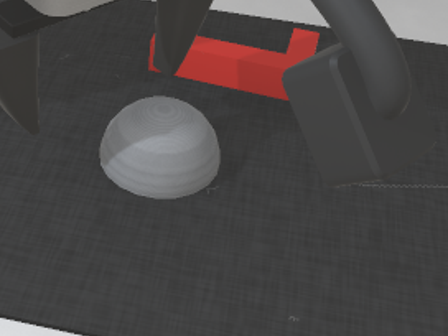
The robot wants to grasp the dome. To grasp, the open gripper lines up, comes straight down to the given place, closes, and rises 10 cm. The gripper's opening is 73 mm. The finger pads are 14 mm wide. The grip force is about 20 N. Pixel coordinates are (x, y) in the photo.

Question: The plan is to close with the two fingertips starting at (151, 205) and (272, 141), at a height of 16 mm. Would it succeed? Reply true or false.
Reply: false
